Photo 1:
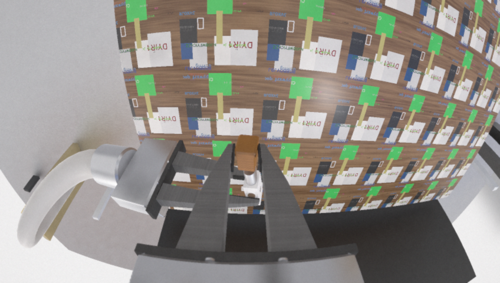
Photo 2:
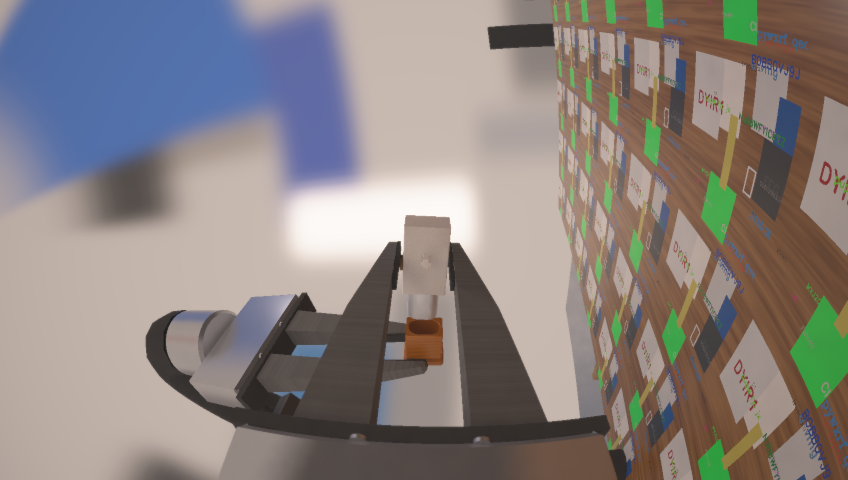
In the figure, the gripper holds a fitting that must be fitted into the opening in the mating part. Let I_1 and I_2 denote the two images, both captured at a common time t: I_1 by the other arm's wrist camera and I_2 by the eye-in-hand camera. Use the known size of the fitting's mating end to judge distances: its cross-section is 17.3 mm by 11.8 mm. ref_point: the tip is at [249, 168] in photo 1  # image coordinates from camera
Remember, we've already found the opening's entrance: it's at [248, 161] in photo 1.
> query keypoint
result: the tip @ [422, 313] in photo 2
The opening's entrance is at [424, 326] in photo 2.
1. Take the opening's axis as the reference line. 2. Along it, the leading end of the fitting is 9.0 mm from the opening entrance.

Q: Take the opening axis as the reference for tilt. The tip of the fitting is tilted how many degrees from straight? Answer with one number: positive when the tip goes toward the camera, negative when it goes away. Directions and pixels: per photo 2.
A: +5°
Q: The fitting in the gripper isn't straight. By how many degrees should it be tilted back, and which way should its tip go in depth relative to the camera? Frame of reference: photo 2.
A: 5°, tip away from the camera
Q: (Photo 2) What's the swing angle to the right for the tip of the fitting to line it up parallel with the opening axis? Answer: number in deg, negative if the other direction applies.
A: 2
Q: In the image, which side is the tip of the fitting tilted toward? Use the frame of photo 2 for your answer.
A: Left
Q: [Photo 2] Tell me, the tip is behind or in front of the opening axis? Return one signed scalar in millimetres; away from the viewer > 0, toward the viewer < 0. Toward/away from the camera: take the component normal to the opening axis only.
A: 1.3
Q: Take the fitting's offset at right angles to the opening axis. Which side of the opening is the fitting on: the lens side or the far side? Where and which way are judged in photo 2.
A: the far side
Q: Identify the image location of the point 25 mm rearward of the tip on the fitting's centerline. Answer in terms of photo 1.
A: [252, 182]
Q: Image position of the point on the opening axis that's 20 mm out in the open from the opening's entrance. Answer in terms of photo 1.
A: [248, 173]
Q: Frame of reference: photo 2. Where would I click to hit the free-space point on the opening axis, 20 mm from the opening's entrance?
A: [425, 300]
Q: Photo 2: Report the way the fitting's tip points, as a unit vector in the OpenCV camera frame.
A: [-0.04, 0.90, 0.43]
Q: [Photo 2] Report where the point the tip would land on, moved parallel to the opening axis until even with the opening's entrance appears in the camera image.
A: [421, 324]
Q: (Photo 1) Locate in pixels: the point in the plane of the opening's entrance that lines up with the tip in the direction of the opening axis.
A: [249, 163]
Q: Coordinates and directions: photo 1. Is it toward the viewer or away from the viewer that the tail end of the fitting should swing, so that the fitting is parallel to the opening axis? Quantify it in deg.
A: 1° toward
